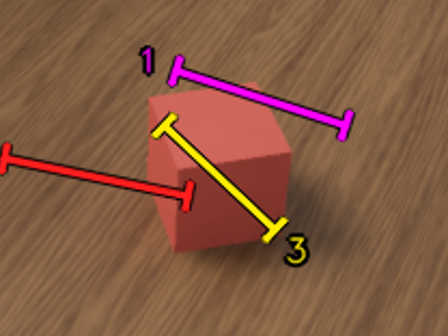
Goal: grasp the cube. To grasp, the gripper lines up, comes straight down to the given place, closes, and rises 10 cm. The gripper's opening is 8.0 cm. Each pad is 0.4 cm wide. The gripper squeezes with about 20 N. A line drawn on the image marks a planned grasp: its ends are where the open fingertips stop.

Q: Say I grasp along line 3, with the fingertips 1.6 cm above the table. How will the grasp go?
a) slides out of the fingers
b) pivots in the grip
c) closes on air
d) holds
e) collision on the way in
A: d
